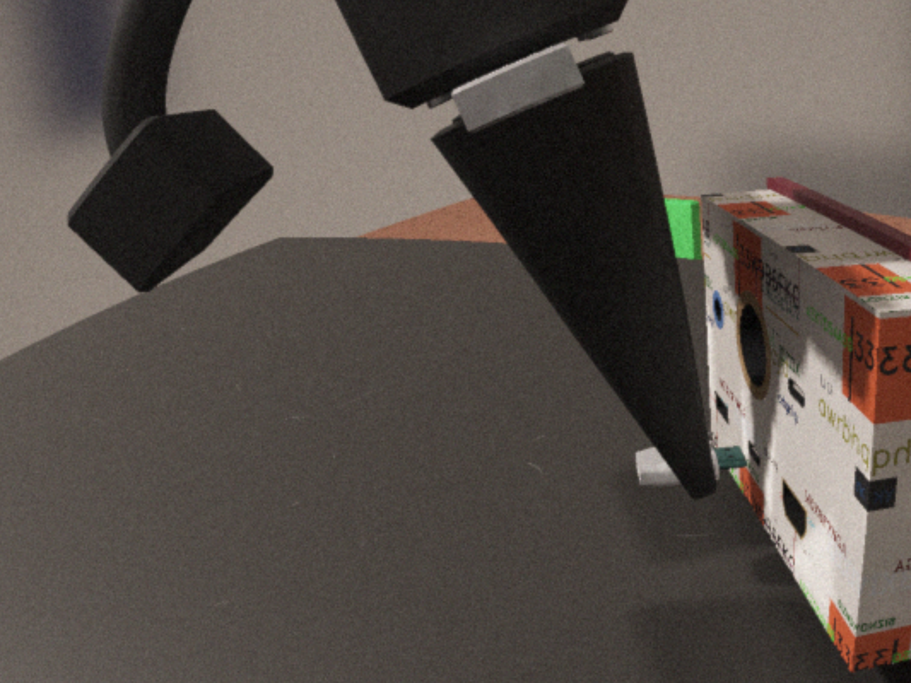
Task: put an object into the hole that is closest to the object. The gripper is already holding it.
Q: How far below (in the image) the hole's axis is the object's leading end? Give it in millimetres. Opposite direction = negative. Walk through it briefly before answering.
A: Tip at (743, 456), hole at (753, 453)
Gap along the axis ≈ 2.9 mm
Pushed straight in, it lands at (754, 454)
Its miss has a component of 1.2 px toward the bottom of the picture
Scale that way ≈ 4.24 px/mm
Offset = 1.2 / 4.24 = 0.3 mm
Answer: +0.3

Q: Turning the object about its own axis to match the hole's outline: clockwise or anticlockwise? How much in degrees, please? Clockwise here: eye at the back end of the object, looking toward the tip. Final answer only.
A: 0°

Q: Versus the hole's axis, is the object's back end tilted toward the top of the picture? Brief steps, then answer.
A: Tip at (743, 456)
20 mm back along its center line: (658, 465)
If it were straight, that would be at (660, 469)
The difference has a component of 3.4 px toward the top of the picture
At about 4.32 px/mm, that's 3.4 / 4.32 = 0.8 mm
Its back end leans asin(0.8 / 20) = 2° that way, so its tip points toward the bottom of the picture
Answer: Yes
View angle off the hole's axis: 74°
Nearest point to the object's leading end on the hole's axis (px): (742, 455)
